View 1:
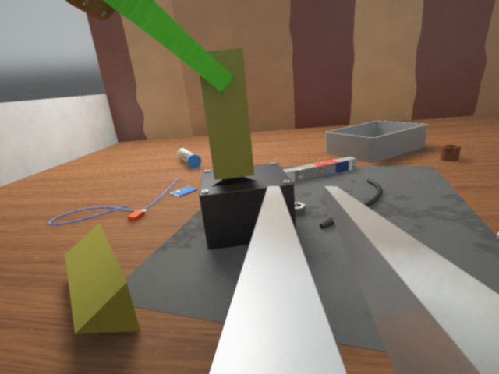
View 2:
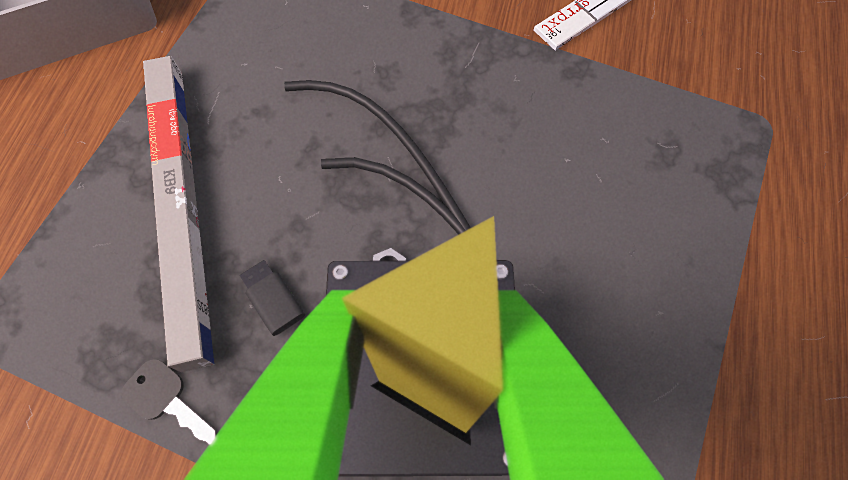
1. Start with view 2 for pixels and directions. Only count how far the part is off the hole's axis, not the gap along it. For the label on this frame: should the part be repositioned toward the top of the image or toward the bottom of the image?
Bottom
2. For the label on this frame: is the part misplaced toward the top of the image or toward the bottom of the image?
Top
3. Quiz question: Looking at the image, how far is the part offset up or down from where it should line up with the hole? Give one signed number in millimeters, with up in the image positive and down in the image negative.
+1 mm
